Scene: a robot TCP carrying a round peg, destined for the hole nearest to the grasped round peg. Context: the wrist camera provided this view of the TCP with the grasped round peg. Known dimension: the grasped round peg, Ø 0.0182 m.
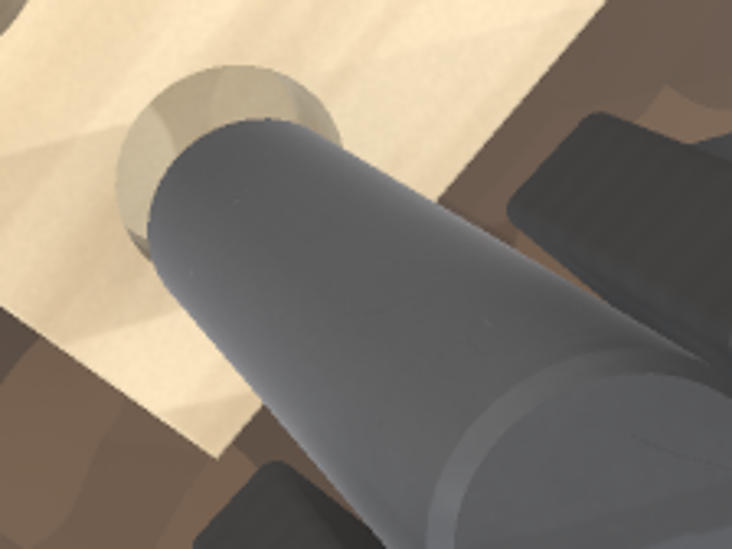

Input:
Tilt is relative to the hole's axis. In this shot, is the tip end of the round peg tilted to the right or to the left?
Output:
It's tilted to the left.
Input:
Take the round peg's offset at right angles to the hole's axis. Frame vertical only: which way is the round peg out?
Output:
Toward the bottom
